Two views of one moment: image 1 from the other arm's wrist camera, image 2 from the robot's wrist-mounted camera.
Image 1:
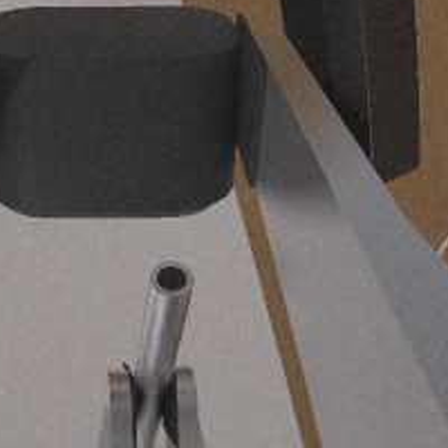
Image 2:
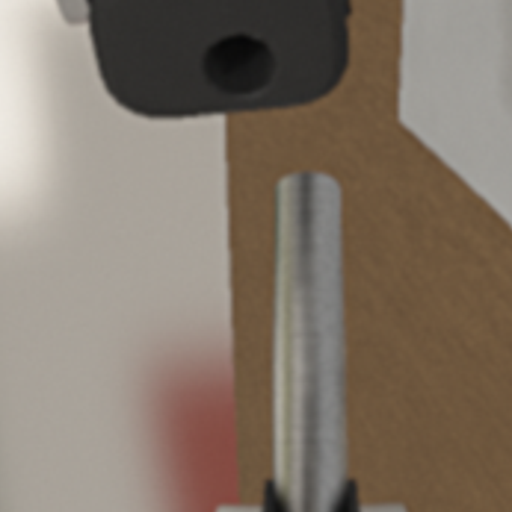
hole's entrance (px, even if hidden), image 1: (125, 173)
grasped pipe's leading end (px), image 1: (171, 278)
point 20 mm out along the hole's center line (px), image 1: (124, 280)
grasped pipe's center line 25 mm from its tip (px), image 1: (158, 350)
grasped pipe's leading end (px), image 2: (307, 190)
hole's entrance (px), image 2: (240, 66)
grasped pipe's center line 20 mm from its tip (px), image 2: (309, 347)
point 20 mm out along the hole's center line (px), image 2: (236, 153)
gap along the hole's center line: 22.9 mm
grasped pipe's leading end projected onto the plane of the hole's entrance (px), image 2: (302, 87)
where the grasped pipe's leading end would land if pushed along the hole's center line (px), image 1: (176, 159)
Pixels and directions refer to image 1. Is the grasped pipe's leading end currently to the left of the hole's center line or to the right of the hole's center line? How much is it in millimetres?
7.6 mm right
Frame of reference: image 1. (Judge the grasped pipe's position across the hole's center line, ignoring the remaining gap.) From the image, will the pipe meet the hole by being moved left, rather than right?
Yes
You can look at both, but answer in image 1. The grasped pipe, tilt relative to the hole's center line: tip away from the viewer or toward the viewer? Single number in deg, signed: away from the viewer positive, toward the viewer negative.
-18.2
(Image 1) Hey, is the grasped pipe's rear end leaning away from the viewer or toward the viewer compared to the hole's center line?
away
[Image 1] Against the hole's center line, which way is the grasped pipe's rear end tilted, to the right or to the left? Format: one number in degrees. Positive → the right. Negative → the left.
-3.9
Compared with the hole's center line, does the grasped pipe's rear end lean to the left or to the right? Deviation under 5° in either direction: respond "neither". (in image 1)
neither
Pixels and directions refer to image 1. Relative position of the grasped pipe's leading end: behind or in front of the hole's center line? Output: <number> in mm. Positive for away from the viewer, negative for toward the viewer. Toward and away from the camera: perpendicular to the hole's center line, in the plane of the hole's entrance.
4.7
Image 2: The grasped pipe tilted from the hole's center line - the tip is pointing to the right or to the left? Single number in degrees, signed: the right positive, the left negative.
0.8
